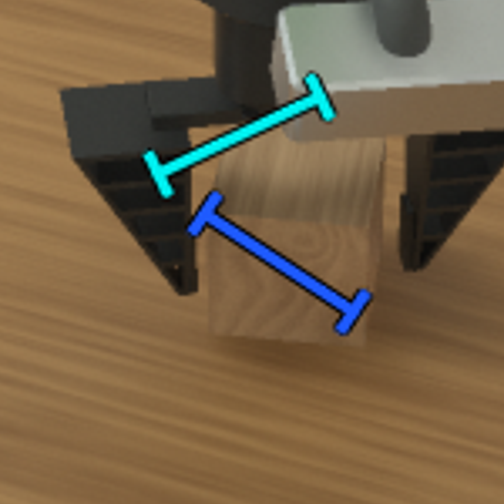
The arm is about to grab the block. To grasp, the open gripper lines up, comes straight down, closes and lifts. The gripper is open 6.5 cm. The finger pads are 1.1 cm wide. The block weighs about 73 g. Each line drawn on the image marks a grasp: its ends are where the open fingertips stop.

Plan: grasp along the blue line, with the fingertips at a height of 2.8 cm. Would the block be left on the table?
Yes.
